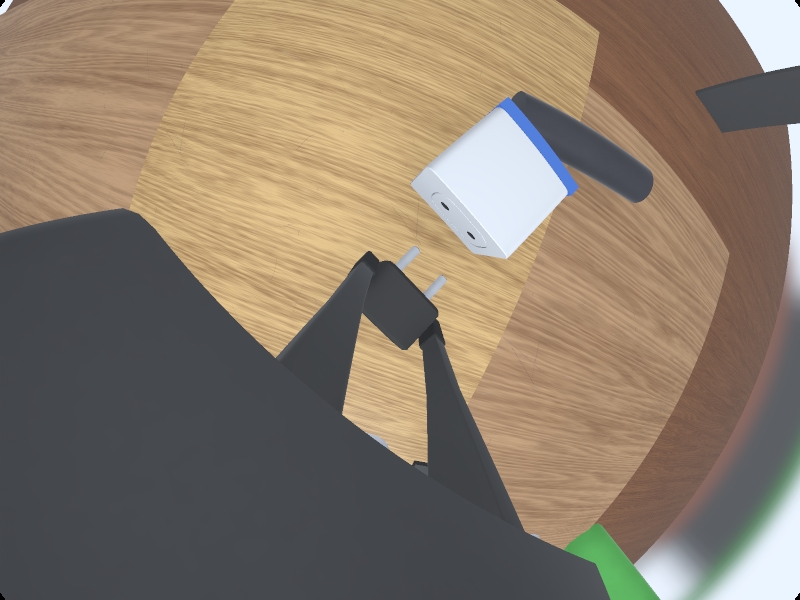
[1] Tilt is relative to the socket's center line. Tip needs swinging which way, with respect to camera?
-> Toward the camera.

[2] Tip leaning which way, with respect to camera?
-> Away from the camera.

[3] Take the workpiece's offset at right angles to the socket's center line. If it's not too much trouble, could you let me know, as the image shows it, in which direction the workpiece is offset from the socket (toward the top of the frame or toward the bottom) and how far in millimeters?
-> Toward the bottom of the frame, 5 mm

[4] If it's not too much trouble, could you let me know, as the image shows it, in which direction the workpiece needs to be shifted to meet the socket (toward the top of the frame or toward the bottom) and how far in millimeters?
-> Toward the top of the frame, 5 mm

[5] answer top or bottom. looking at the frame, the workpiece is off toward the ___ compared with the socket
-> bottom
